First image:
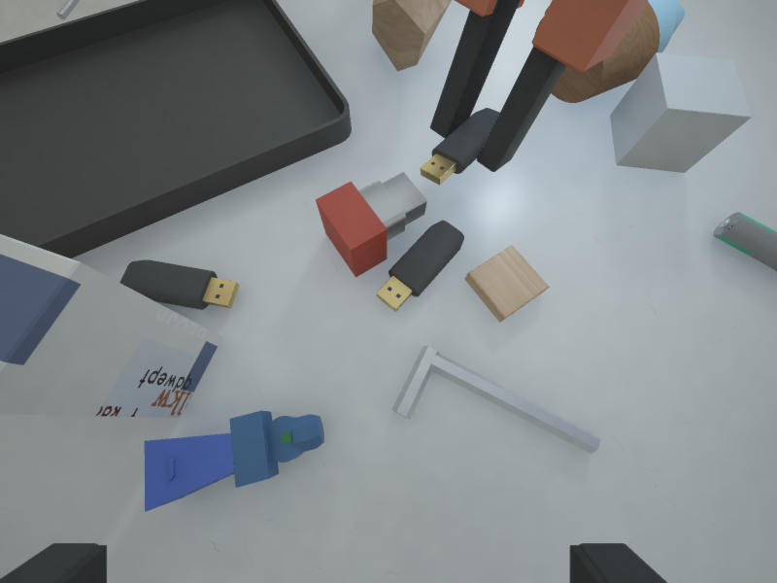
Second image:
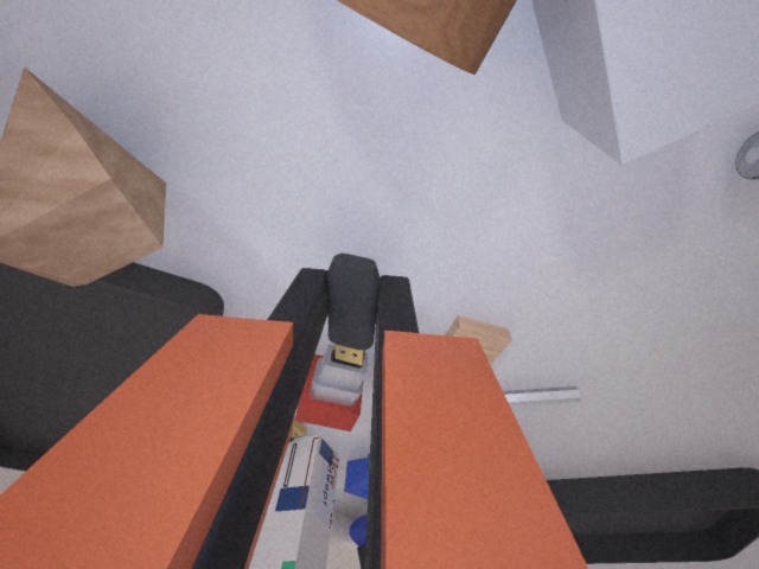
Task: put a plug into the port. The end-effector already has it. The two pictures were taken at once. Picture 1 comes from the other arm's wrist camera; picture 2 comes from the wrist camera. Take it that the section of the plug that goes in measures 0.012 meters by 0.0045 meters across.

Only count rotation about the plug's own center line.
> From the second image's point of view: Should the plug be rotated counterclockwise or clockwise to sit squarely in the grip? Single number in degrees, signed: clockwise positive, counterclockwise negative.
-11.9

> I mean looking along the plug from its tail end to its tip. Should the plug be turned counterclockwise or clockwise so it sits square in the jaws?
counterclockwise
